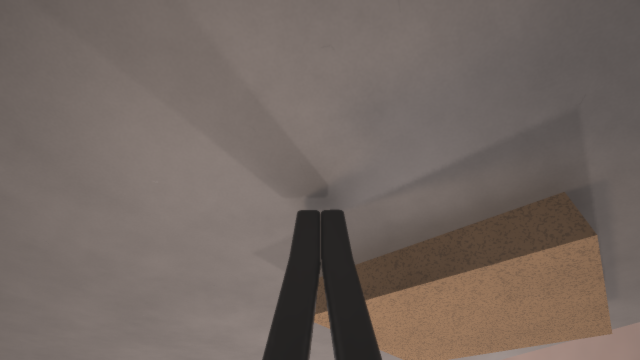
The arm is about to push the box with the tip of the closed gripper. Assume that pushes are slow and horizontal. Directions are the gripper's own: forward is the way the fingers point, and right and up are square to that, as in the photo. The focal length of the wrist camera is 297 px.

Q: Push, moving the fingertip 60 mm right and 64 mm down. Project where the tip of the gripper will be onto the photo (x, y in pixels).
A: (425, 282)

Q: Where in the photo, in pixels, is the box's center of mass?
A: (463, 309)

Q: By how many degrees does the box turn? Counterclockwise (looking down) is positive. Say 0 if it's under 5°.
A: 0

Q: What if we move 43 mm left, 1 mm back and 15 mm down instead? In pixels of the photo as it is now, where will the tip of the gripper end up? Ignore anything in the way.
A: (226, 240)

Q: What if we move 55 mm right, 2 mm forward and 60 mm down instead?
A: (418, 275)
